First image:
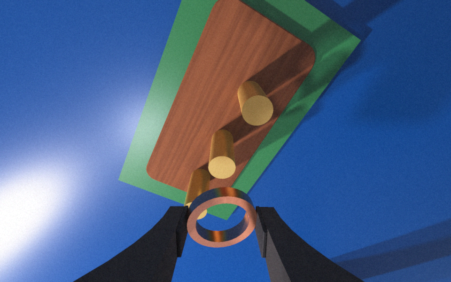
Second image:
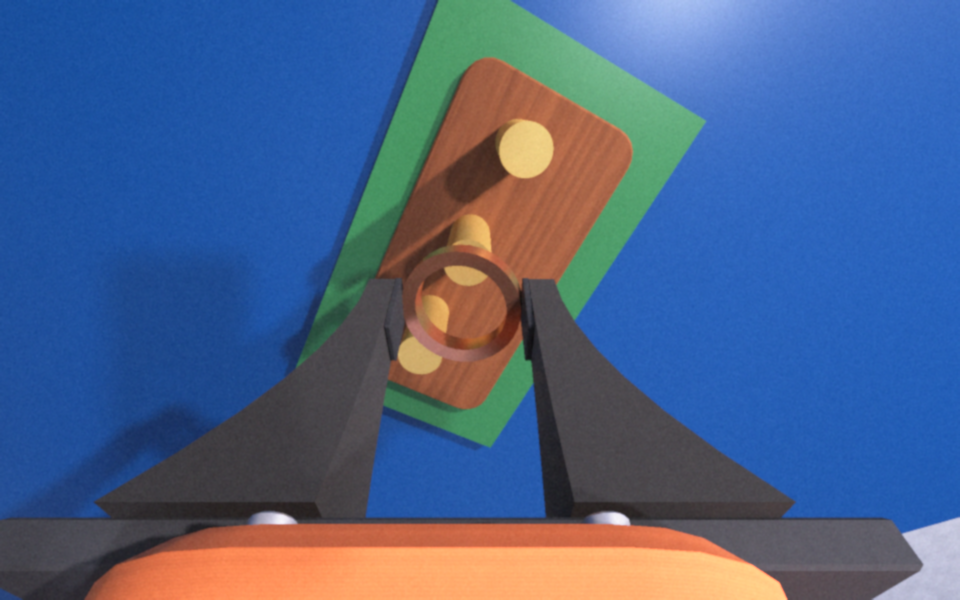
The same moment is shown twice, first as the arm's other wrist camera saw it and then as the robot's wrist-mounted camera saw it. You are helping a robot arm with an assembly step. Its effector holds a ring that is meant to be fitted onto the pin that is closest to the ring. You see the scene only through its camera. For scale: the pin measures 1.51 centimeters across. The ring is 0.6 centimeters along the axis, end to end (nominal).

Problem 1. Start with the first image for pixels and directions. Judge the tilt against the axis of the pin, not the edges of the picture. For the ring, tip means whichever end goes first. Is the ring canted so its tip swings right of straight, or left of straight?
Left
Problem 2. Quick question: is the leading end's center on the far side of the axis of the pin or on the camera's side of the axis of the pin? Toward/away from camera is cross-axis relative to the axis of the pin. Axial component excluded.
Far side
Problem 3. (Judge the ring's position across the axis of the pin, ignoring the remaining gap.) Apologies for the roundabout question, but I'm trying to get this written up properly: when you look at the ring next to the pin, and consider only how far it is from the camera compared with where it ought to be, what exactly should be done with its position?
Move it closer to the camera
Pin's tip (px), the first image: [222, 167]
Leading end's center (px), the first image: [221, 213]
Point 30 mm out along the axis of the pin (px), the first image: [221, 208]
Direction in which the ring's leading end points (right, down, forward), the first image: [-0.14, -0.45, 0.88]
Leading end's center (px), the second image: [464, 299]
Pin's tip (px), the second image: [467, 263]
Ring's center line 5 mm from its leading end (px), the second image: [460, 308]
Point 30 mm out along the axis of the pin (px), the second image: [464, 301]
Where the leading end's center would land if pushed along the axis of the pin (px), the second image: [467, 259]
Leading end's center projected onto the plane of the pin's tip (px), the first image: [221, 169]
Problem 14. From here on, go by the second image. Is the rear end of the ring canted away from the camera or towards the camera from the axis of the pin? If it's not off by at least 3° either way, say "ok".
ok
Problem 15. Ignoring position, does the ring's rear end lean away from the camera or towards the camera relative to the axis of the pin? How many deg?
1° away
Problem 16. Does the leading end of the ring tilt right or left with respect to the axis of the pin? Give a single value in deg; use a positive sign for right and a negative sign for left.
8
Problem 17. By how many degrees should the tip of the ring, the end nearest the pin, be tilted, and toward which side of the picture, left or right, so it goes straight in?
8° to the left
